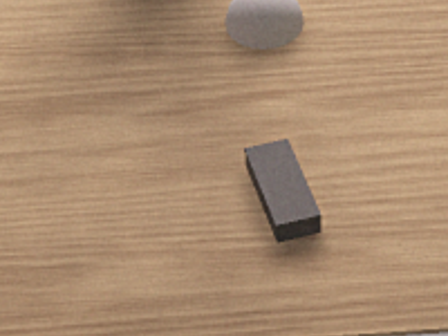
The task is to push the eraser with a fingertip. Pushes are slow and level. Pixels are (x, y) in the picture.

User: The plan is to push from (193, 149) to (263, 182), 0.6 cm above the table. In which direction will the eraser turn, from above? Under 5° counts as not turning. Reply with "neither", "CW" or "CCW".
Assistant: CW
